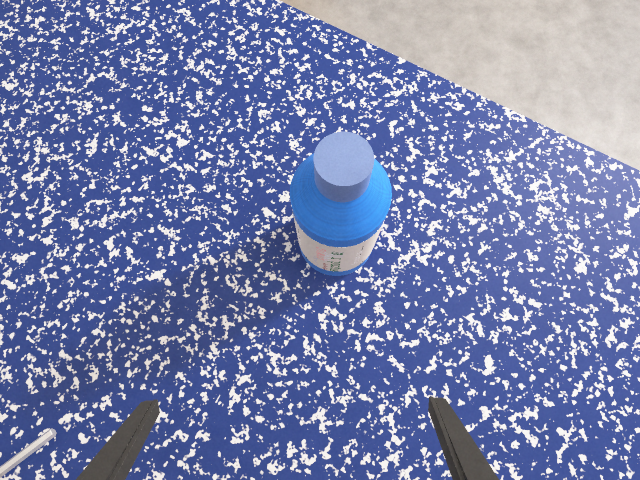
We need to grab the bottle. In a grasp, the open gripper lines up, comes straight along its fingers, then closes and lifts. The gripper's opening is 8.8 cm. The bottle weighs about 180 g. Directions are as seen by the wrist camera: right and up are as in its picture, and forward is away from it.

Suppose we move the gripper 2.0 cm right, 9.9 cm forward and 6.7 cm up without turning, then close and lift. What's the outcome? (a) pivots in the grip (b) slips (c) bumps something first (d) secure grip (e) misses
d
